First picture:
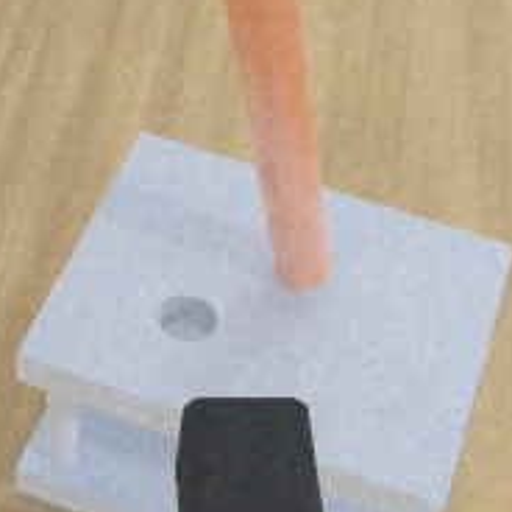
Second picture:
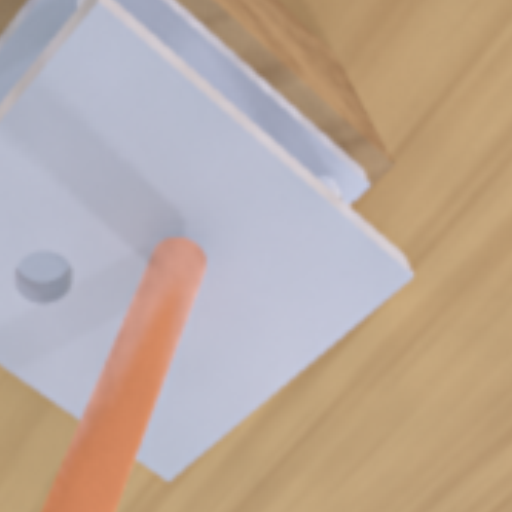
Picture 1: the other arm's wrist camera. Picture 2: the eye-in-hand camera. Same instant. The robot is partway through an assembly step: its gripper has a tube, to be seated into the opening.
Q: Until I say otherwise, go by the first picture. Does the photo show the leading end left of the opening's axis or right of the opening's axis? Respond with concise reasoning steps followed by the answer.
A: Leading end at [302, 266], opening at [187, 317]
Gap along the axis ≈ 1.8 mm
Pushed straight in, it lands at [300, 273]
Its miss has a component of 102.0 px right
Scale that way ≈ 6.82 px/mm
Offset = 102.0 / 6.82 = 15.0 mm
Answer: Right
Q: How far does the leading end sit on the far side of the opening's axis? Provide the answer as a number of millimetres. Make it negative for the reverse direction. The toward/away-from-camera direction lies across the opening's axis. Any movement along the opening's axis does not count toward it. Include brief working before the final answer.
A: The first picture: leading end at [302, 266], opening at [187, 317]
The second picture: leading end at [179, 261], opening at [43, 277]
Let g be the gap along the axis, d the offset away from the first picture's camera, and s the offset to the right in the first picture
s ≈ 14.9 mm
In the first picture it looks 10.4 mm out along the axis: 0.63 g + 0.77 d - 0.05 s = 10.4
In the second picture it looks -1.7 mm out along the axis: 0.48 g - 0.74 d + 0.47 s = -1.7
Solving: g = 1.8 mm, d = 13.0 mm
Answer: 13.0
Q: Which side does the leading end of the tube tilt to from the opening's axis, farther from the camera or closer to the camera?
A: Farther
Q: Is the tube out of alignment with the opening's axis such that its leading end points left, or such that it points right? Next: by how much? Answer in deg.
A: Right, 11°
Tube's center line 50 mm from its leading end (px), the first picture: [271, 64]
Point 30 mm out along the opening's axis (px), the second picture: [44, 392]
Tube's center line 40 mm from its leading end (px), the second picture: [105, 444]
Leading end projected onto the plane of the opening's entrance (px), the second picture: [177, 255]
